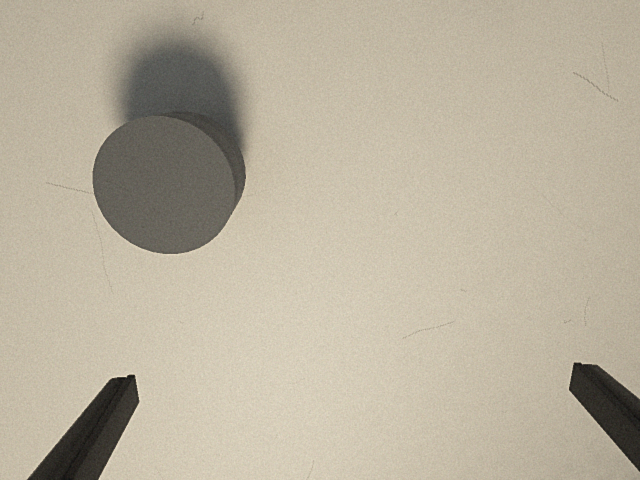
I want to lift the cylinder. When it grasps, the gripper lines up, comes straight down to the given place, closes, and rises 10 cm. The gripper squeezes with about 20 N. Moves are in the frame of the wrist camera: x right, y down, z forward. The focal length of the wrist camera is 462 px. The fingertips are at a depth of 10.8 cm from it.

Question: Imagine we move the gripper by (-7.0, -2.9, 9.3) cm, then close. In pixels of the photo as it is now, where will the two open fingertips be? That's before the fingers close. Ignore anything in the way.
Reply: (60, 252) and (293, 246)

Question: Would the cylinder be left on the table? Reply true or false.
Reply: true
